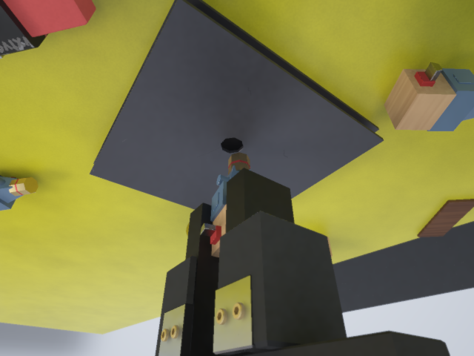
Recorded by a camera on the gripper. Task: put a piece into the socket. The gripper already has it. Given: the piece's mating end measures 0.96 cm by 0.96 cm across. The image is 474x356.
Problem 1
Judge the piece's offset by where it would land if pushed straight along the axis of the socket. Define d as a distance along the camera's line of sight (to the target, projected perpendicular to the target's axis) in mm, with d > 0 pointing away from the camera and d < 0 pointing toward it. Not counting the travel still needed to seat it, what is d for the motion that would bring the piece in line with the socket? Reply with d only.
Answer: -2.4

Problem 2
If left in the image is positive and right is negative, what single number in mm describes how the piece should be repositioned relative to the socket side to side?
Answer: +3.5 mm
